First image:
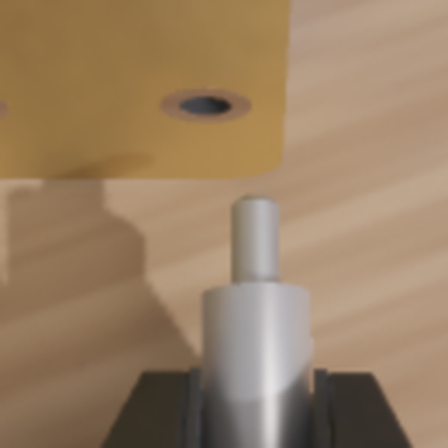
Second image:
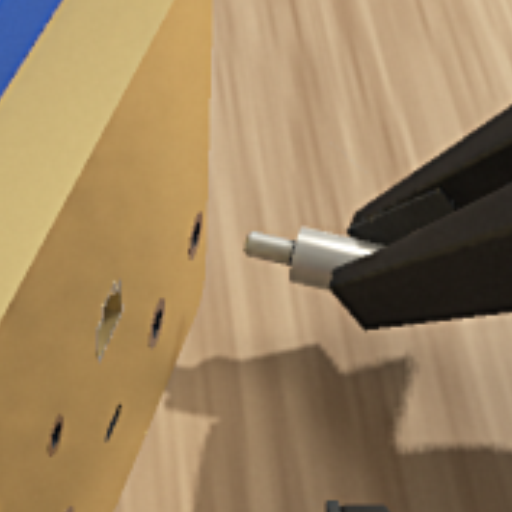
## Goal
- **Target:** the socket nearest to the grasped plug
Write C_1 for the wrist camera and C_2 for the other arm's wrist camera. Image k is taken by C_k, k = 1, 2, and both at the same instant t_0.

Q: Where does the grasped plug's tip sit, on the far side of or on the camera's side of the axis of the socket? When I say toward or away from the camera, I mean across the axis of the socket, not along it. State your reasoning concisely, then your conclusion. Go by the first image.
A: The first image: tip at (254, 199), socket at (205, 106)
The second image: tip at (245, 242), socket at (195, 235)
Let g be the gap along the axis, d the offset away from the first image's camera, and s the offset to the right in the first image
s ≈ 5.5 mm
In the first image it looks 10.5 mm out along the axis: 0.93 g + 0.37 d - 0.01 s = 10.5
In the second image it looks -0.7 mm across the axis (down is positive): 0.75 d - 0.67 s = -0.7
Solving: g = 9.8 mm, d = 4.0 mm
Final answer: Far side
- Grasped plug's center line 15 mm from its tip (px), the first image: (256, 329)
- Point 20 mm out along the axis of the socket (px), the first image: (204, 277)
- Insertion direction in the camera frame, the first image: [0.00, -0.96, 0.29]
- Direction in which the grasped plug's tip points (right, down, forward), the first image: [-0.01, -0.97, 0.24]
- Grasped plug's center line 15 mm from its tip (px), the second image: (314, 258)
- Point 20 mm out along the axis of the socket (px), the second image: (287, 254)
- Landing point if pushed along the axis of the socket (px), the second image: (202, 233)
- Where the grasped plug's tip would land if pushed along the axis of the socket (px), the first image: (254, 119)

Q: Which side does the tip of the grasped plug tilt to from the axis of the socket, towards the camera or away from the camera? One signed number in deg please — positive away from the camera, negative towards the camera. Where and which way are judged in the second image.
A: -2

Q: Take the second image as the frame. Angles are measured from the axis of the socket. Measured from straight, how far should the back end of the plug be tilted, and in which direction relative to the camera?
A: 2°, toward the camera
